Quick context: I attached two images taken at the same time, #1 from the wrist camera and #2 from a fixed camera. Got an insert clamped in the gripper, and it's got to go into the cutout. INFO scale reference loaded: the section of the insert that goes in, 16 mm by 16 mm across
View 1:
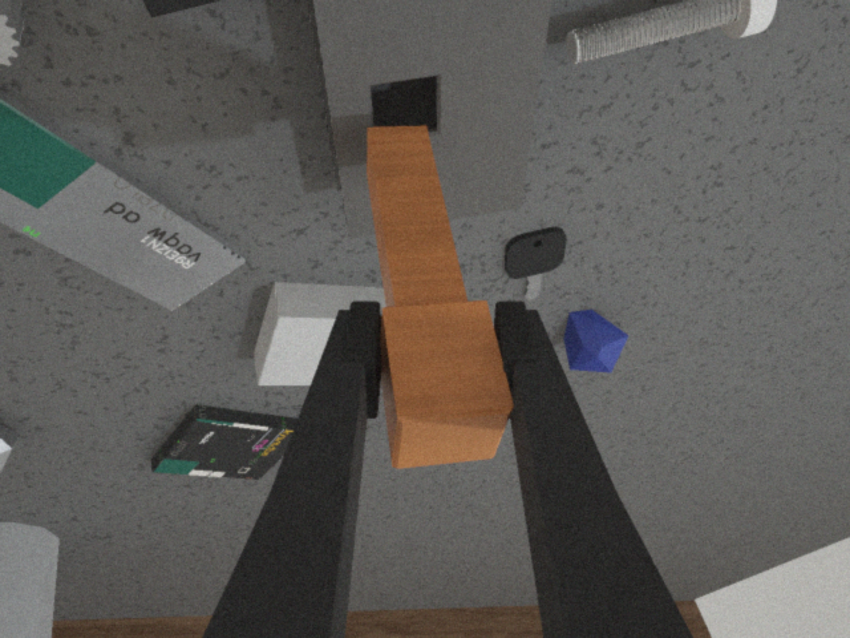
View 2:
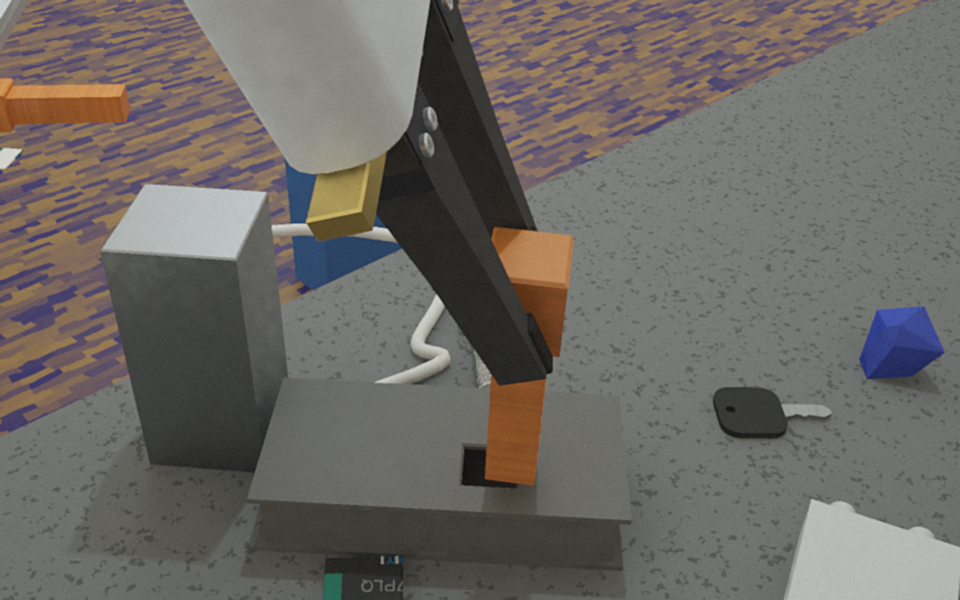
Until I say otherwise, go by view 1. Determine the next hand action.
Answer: Tilt the insert's rear end 5° right, pivoting on its tip. Roll it 5° counterclockwise, as seen from its rear end. Move the insert 6 mm right and 6 mm toward the camera. Then push it straight in.
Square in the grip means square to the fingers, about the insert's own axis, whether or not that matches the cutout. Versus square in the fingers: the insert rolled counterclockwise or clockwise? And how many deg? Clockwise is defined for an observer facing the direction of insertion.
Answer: clockwise, 5°
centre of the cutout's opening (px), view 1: (405, 111)
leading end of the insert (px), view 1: (395, 150)
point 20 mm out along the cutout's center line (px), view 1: (423, 158)
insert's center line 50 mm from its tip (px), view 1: (421, 290)
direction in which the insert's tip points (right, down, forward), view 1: [-0.15, -0.80, 0.58]
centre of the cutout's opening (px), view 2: (489, 465)
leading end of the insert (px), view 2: (512, 462)
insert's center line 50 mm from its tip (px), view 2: (521, 356)
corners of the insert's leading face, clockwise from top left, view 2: (491, 441), (538, 447), (534, 485), (484, 478)
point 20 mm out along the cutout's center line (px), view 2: (492, 422)
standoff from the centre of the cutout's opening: 7 mm
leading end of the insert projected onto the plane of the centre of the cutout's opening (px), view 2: (511, 476)
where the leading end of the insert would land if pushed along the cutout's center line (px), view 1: (390, 135)
